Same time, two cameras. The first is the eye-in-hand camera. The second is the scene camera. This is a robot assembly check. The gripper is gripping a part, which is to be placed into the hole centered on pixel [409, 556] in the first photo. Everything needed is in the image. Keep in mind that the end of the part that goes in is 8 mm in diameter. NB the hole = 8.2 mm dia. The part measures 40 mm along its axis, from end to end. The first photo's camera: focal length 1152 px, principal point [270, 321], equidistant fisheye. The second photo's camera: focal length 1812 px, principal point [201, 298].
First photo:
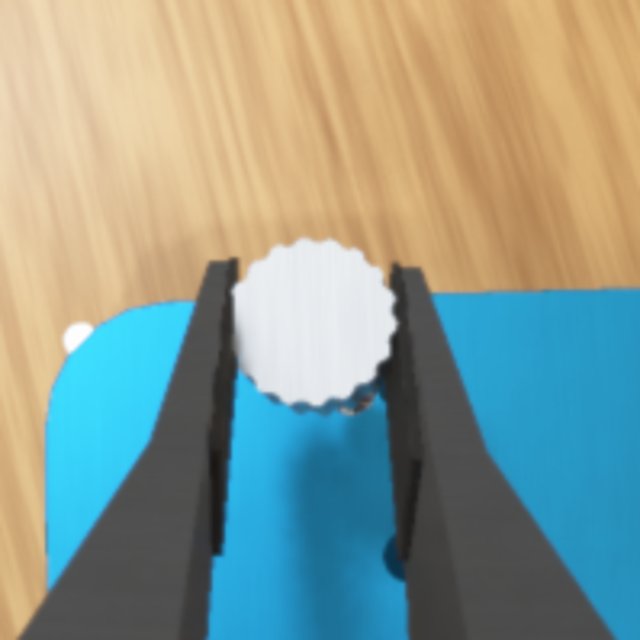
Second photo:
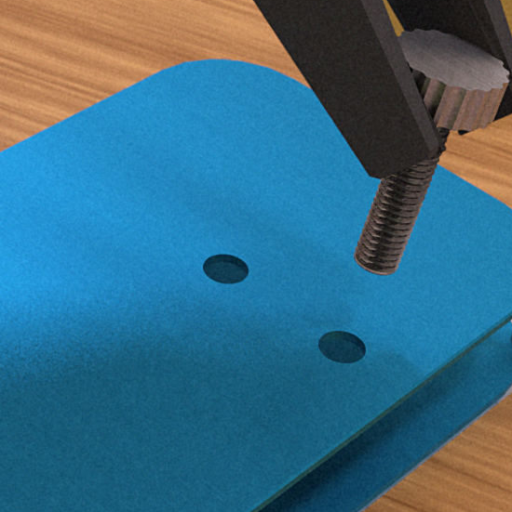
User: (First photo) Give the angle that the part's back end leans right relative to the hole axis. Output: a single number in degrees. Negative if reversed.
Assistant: -10
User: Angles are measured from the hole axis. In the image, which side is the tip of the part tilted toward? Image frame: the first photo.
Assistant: Right
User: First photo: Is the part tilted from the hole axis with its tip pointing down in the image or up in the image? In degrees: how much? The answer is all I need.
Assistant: down, 2°
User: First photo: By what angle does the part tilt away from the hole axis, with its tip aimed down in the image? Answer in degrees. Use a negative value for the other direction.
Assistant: 2
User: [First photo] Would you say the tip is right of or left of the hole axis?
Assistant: left
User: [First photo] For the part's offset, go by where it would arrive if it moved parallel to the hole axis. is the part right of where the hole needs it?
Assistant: no
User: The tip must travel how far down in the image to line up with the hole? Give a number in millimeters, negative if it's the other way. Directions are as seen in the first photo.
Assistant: 24
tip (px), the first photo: [350, 388]
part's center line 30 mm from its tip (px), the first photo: [322, 340]
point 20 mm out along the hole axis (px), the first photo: [426, 553]
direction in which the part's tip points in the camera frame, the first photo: [0.18, 0.25, 0.95]
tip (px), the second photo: [374, 262]
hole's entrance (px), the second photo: [225, 268]
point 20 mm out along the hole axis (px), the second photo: [239, 179]
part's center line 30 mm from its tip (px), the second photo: [431, 111]
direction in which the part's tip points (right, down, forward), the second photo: [-0.25, 0.80, 0.55]
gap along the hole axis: 12 mm
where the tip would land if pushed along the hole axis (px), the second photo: [362, 316]
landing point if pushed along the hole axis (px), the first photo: [345, 401]
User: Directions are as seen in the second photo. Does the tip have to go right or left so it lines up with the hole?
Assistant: left
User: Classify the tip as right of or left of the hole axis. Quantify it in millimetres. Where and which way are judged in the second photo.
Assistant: right, 25 mm
